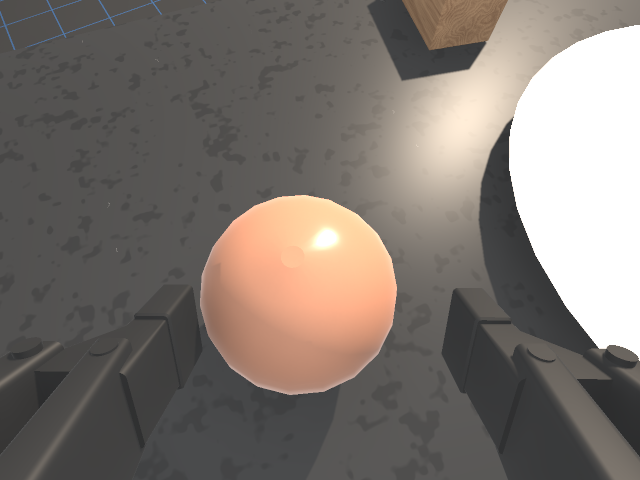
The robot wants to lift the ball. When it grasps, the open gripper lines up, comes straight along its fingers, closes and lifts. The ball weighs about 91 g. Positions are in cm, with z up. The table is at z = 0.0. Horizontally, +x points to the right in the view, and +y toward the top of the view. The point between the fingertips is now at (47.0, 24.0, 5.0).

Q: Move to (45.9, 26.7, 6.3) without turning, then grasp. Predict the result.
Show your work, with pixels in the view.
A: Open fingertips: (159, 218) and (408, 220)
Their height above the table: 6.3 cm
Way in: clear.
The fingers overlap it by 1.5 cm from their tips.
They meet a corner or a slope.
That's too steep for friction to hold.
Answer: It slips out of the fingers as they lift.

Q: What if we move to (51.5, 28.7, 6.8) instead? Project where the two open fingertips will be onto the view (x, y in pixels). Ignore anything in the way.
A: (354, 147) and (596, 149)

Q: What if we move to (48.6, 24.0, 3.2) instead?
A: (265, 328) and (474, 331)
